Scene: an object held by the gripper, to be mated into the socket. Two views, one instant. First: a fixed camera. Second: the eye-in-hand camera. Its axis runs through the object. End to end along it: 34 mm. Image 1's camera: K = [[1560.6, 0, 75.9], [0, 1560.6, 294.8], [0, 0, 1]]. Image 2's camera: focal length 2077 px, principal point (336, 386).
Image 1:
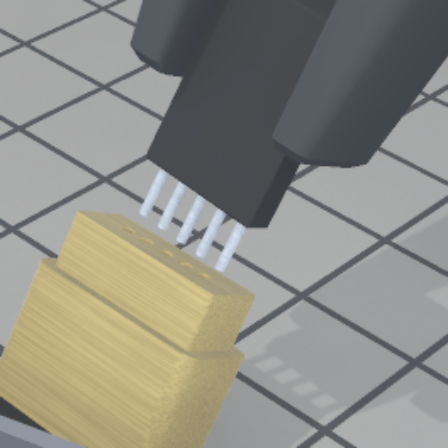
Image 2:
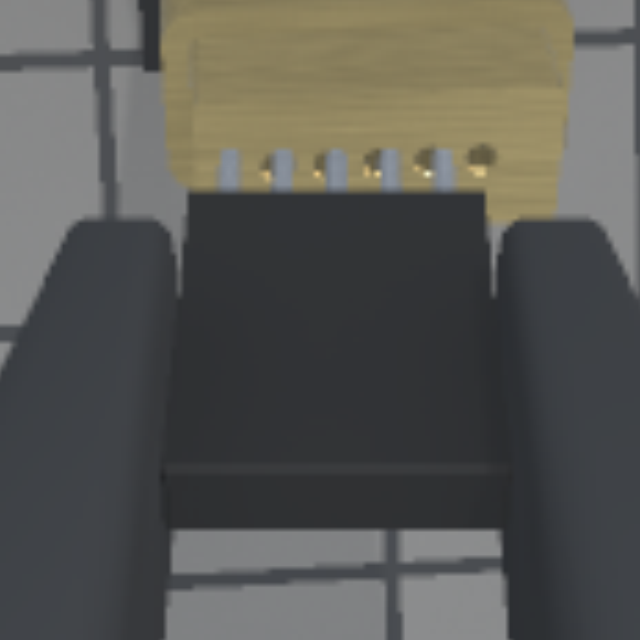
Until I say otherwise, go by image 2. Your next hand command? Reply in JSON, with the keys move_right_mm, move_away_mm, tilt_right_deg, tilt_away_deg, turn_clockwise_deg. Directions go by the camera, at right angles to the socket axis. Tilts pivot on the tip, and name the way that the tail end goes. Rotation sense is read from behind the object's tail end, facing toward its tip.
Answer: {"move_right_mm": 2.8, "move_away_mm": 3.2, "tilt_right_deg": 4, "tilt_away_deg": 3, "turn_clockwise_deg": 0}

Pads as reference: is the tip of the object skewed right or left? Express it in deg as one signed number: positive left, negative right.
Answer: 0

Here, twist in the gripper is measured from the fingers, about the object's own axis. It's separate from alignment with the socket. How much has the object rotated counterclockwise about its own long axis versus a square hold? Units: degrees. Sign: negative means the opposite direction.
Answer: 0
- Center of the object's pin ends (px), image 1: (180, 241)
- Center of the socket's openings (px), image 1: (165, 252)
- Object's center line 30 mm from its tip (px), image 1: (283, 33)
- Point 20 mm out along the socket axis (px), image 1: (225, 115)
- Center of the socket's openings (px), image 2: (379, 163)
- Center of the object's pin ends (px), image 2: (336, 157)
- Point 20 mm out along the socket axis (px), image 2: (410, 349)
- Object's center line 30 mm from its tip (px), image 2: (336, 447)
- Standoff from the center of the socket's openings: 3.1 mm
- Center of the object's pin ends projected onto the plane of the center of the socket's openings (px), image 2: (332, 131)
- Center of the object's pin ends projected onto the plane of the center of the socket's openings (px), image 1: (171, 262)
